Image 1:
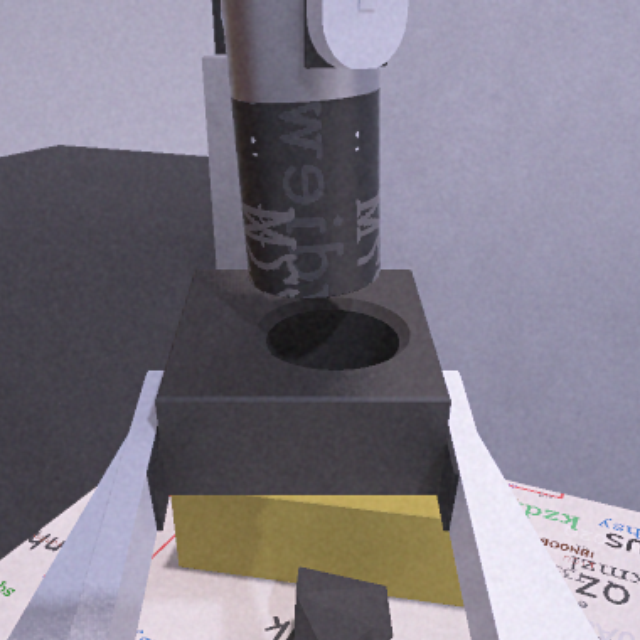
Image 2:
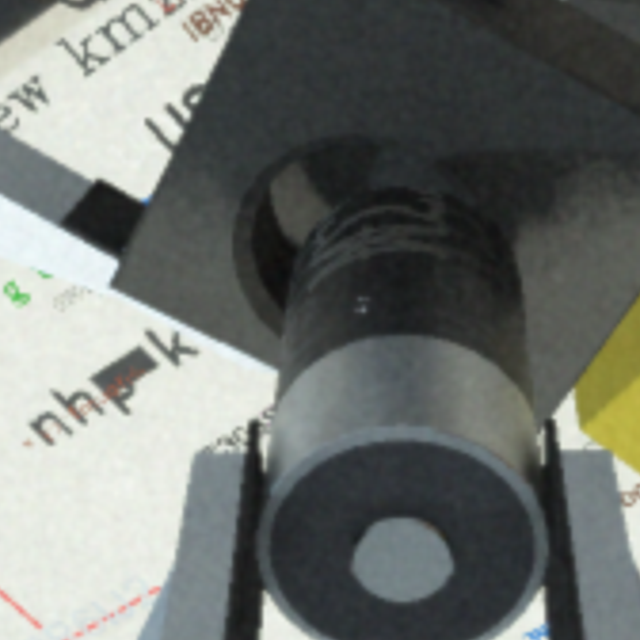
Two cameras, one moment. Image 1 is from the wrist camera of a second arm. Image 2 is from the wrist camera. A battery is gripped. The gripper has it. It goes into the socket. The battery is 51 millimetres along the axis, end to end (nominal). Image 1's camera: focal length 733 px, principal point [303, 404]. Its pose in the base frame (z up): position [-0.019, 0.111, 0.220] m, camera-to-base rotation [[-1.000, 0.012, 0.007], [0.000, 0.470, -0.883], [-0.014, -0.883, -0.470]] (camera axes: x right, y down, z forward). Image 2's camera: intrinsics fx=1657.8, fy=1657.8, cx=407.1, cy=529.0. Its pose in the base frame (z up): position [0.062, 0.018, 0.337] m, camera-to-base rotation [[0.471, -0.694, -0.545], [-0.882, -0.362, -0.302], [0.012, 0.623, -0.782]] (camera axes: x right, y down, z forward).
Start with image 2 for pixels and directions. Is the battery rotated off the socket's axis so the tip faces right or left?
left
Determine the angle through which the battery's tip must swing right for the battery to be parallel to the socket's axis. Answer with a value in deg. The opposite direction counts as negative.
4
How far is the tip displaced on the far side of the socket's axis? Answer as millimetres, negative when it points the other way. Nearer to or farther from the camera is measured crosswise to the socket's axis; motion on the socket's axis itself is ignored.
-2
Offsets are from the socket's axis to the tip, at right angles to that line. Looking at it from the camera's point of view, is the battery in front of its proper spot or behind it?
front
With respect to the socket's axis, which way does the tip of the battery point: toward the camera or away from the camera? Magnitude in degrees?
away, 2 degrees
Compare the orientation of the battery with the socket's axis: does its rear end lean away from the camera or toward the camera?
toward
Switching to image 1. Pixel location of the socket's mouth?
[332, 330]
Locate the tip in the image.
[314, 274]
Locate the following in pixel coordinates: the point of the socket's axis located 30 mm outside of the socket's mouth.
[336, 180]
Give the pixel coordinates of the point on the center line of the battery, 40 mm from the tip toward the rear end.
[302, 51]
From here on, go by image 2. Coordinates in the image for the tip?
[406, 292]
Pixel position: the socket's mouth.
[361, 257]
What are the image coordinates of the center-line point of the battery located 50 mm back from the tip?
[402, 554]
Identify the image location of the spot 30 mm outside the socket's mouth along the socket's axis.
[331, 391]
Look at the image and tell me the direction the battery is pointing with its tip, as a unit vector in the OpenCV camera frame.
[0.01, -0.58, 0.82]
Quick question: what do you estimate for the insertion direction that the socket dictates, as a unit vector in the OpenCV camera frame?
[0.08, -0.59, 0.80]
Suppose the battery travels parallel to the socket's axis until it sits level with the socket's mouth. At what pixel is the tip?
[413, 252]
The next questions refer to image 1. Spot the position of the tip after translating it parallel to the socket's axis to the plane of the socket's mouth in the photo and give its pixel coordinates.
[314, 319]
